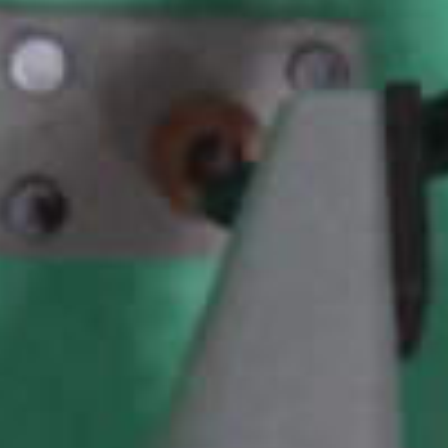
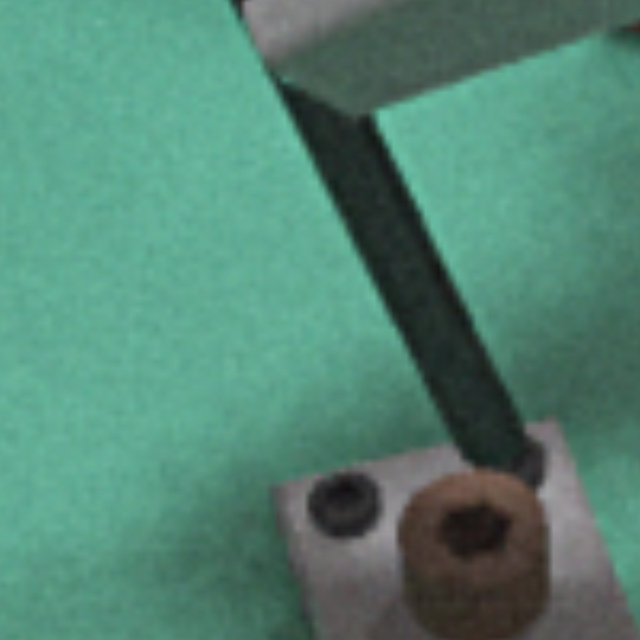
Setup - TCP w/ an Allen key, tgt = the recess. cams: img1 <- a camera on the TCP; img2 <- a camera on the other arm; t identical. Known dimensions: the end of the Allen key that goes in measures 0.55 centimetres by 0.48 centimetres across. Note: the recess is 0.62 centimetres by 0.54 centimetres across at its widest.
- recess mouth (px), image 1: (214, 162)
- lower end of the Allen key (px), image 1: (223, 201)
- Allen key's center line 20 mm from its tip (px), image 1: (305, 176)
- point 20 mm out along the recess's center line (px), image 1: (243, 194)
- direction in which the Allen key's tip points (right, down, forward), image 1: [-0.37, 0.06, 0.93]
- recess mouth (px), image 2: (473, 528)
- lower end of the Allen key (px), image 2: (496, 449)
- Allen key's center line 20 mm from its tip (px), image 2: (402, 260)
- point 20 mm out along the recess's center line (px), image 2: (459, 360)
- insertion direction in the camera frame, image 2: [0.02, 0.59, 0.81]
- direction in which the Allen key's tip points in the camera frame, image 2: [0.32, 0.65, 0.69]
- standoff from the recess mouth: 9 mm
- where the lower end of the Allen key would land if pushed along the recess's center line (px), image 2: (501, 523)
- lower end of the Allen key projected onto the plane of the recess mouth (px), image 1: (211, 186)
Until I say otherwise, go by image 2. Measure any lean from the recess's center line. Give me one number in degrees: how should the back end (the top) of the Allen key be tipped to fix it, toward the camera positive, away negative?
+9°
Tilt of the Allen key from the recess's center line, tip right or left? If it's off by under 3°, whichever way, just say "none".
right
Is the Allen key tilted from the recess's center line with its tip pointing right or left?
right
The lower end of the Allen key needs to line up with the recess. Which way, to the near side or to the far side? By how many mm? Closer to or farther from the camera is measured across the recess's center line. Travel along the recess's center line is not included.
0 mm
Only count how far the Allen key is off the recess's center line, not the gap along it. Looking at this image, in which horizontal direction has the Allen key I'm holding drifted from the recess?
To the right.
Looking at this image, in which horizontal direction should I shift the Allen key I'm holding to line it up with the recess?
To the left.
